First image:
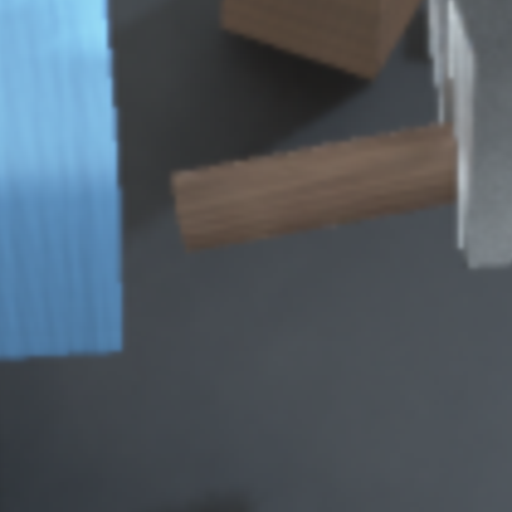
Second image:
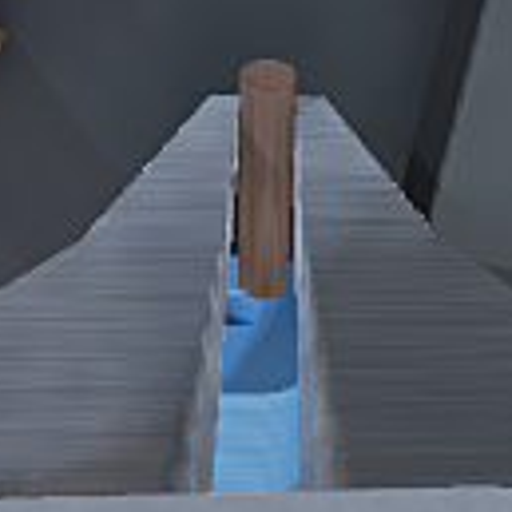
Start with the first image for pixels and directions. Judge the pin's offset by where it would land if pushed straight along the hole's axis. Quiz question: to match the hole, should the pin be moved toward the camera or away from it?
Away from it

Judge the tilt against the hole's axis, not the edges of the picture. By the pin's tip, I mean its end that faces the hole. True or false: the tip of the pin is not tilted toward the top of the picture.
True

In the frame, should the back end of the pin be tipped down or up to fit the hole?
down

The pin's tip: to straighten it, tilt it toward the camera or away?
Toward, by 8°.

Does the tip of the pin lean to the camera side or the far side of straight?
It leans to the far side, by 8°.

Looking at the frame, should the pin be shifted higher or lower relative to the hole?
Higher
